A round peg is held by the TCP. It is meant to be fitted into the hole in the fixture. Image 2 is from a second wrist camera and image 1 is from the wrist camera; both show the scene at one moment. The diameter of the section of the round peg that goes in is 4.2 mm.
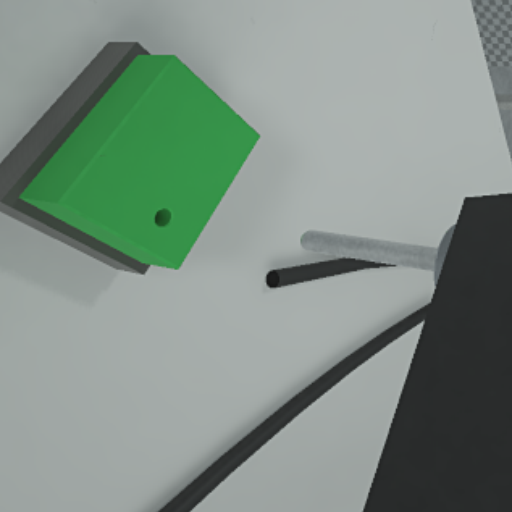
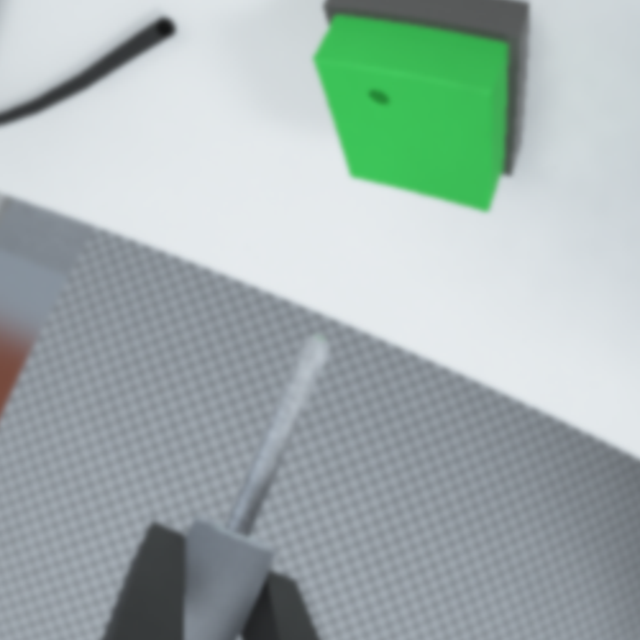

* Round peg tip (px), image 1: [303, 239]
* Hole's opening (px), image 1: [164, 217]
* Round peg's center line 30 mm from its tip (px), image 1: [434, 259]
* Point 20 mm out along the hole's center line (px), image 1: [223, 226]
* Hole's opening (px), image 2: [378, 98]
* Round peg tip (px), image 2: [321, 337]
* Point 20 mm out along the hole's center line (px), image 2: [343, 176]
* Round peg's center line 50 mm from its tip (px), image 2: [194, 627]
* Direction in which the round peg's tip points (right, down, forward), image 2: [0.40, -0.91, 0.11]
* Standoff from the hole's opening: 52 mm
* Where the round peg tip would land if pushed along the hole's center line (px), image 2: [420, 95]
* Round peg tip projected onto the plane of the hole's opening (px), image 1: [126, 212]

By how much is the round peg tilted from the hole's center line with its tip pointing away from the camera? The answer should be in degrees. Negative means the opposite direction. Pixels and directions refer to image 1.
0

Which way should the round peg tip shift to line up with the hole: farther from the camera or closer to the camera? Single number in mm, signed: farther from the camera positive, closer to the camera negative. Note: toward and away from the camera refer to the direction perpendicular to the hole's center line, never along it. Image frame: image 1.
10

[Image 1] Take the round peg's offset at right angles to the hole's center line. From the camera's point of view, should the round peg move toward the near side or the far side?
Toward the far side.

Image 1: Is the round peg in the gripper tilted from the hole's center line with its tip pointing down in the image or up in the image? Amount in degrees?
0°
